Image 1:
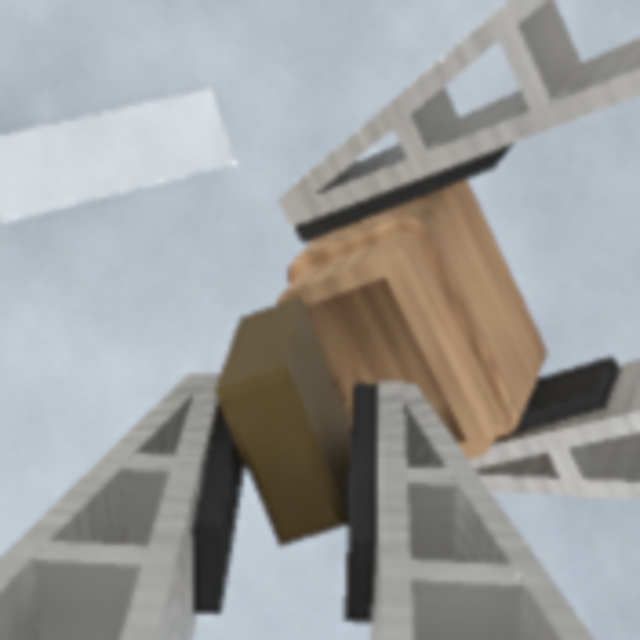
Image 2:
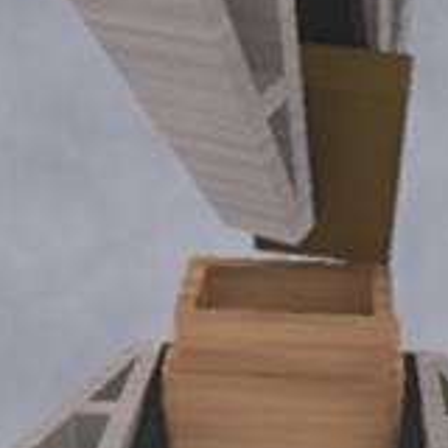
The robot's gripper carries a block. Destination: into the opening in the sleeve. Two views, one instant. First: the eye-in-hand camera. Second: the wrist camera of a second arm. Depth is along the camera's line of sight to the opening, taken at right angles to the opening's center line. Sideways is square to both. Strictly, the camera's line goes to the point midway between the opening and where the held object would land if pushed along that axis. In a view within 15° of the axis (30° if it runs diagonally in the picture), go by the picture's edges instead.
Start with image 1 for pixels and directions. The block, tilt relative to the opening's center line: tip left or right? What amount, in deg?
Left, 9 degrees
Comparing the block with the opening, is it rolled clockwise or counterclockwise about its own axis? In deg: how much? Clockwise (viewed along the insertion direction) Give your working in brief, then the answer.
Across its tip, its midline runs from [275, 380] to [320, 364]
Matched to the opening, that would run from [276, 382] to [319, 362]
So it's rolled about 6° clockwise
Answer: Clockwise, 6 degrees
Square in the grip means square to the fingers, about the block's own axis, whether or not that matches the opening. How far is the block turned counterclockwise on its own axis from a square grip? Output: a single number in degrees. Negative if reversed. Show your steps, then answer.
Across its tip, its midline runs from [275, 380] to [320, 364]
Square in the fingers, that would run from [273, 371] to [322, 373]
So it's rolled about 23° counterclockwise
Answer: 23
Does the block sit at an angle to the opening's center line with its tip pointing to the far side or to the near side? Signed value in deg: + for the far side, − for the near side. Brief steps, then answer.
Tip at [297, 372]
20 mm back along its center line: [286, 439]
If it were straight, that would be at [223, 466]
The difference has a component of 51.2 px to the near side
At about 8.68 px/mm, that's 51.2 / 8.68 = 5.9 mm
Its rear end leans asin(5.9 / 20) = 17° that way, so its tip points to the far side
Answer: 17
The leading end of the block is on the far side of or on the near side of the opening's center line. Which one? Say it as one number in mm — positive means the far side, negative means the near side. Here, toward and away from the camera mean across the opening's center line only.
4.5
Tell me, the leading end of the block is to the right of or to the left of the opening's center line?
Left
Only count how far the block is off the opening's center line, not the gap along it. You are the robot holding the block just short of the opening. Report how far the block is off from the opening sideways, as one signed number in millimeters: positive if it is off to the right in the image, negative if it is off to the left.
-7.3 mm
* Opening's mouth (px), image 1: [382, 374]
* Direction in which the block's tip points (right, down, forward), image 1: [0.05, -0.28, 0.96]
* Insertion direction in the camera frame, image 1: [0.35, -0.41, 0.84]
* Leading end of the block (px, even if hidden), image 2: [324, 242]
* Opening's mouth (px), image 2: [287, 289]
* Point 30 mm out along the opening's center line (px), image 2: [291, 20]
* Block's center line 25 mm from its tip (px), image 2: [332, 65]
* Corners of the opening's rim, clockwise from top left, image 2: [206, 264], [373, 270], [375, 316], [194, 309]
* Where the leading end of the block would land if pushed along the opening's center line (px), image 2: [324, 260]
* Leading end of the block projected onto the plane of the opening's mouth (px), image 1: [305, 362]
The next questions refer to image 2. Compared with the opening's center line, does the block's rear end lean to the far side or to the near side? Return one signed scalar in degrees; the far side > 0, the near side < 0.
-20
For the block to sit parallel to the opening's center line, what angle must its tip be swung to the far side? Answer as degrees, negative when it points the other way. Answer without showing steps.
-20
